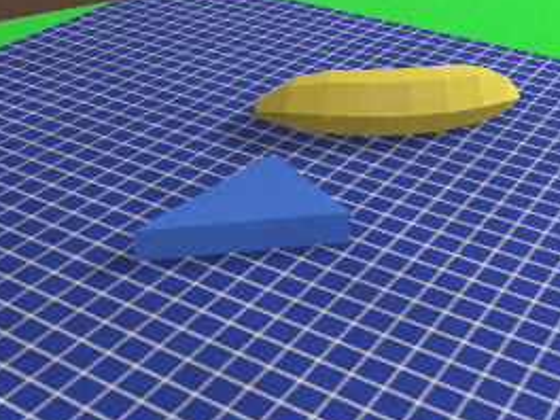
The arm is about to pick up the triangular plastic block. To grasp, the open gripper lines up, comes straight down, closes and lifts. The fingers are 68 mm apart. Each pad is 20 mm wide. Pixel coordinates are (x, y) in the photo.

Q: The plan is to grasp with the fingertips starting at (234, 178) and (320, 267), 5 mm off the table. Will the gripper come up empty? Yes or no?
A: No
